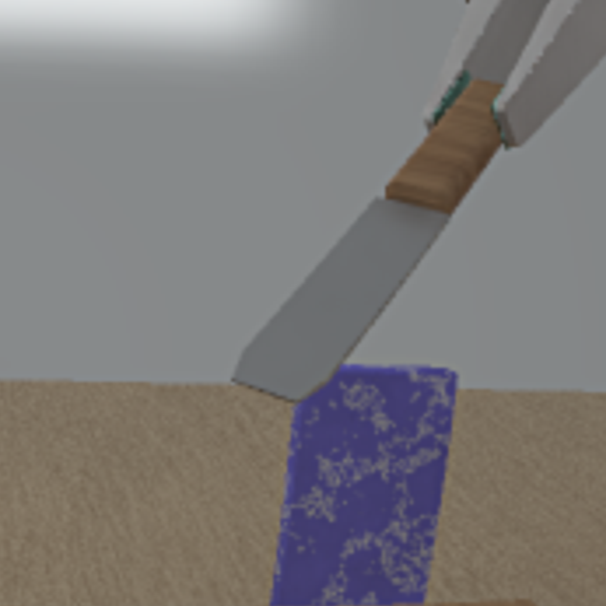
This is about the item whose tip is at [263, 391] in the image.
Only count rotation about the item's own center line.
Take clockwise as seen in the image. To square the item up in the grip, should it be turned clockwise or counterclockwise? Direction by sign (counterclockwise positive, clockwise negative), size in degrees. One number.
19.9
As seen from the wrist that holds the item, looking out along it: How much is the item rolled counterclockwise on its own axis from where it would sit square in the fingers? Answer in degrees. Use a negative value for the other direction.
19.9
